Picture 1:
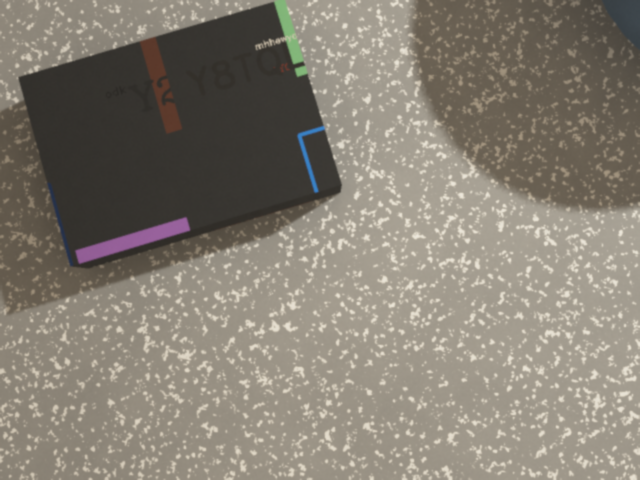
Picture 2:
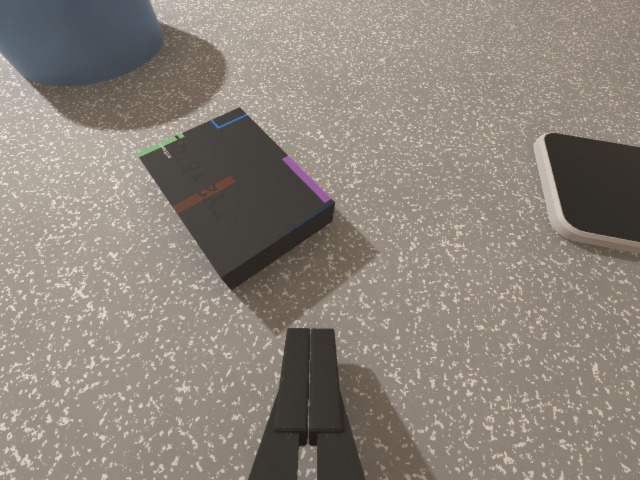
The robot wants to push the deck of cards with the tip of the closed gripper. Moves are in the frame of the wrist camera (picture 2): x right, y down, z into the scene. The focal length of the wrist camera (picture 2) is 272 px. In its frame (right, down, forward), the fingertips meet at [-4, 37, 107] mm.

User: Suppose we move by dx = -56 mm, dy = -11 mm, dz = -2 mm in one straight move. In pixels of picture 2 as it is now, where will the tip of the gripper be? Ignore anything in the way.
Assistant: [164, 308]

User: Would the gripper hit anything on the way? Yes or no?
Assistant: No
